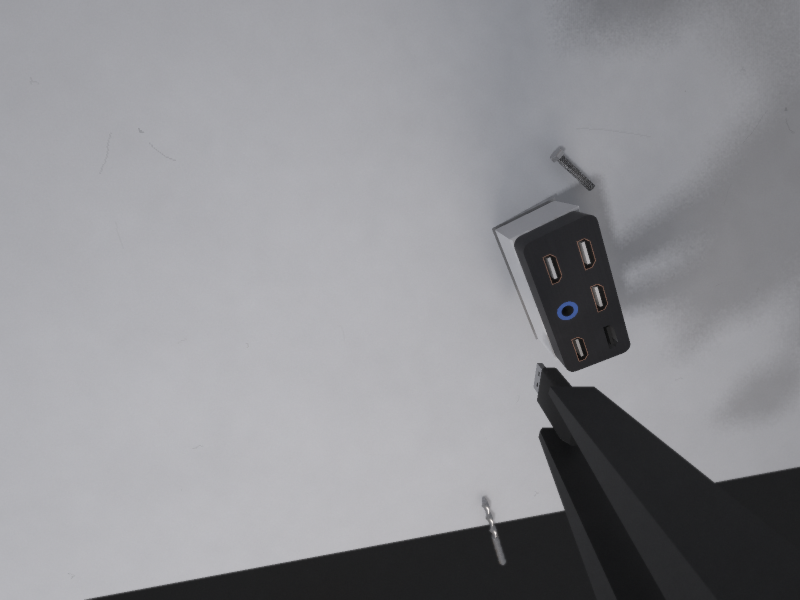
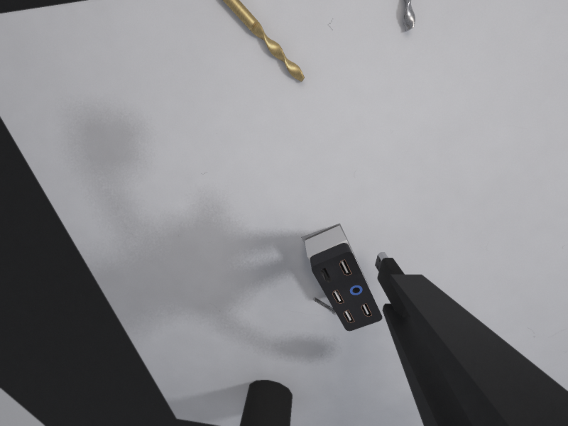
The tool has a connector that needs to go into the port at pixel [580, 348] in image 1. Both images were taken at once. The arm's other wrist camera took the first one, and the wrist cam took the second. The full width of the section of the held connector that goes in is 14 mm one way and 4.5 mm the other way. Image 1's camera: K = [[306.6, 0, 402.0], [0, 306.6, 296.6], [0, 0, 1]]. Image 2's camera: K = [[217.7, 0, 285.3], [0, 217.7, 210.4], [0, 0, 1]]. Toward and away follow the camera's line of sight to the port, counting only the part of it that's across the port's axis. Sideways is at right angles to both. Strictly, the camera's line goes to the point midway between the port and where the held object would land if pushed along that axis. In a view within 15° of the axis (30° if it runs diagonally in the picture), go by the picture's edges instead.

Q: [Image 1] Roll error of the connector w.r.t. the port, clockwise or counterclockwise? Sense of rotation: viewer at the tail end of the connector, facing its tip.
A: Clockwise

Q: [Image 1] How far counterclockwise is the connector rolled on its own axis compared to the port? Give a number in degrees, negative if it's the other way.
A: -27.3

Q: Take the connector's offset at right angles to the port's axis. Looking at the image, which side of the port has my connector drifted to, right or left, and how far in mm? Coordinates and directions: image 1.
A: Left, 24 mm

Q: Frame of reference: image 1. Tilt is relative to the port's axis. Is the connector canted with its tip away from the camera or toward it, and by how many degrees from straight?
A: Tip away from the camera, 5.6°

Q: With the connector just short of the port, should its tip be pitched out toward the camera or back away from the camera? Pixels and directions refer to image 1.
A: Out toward the camera

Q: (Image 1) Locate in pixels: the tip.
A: (539, 374)

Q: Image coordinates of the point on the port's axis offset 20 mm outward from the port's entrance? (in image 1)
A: (603, 372)

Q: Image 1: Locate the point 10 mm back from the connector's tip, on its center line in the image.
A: (547, 386)

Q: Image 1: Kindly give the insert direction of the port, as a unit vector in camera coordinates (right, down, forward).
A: [0.00, -0.38, 0.92]

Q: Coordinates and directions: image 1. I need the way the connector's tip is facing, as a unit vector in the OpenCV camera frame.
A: [0.04, -0.29, 0.95]

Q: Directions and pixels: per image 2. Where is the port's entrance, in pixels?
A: (345, 268)

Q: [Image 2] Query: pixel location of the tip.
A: (379, 259)

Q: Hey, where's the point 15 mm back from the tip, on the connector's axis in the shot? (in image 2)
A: (388, 275)

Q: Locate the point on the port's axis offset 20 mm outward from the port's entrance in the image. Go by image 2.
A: (352, 286)

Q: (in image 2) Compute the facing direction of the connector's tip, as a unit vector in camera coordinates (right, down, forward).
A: [-0.04, -0.47, 0.88]

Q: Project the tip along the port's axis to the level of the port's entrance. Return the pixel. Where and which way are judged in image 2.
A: (375, 254)

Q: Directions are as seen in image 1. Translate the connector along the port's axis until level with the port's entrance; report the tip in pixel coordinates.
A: (534, 367)

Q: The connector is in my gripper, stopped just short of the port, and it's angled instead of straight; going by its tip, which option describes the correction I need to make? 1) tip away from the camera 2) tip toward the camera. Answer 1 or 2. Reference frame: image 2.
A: 1

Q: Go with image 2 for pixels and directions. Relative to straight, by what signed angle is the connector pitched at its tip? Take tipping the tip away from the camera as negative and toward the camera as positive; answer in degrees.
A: +5.9°
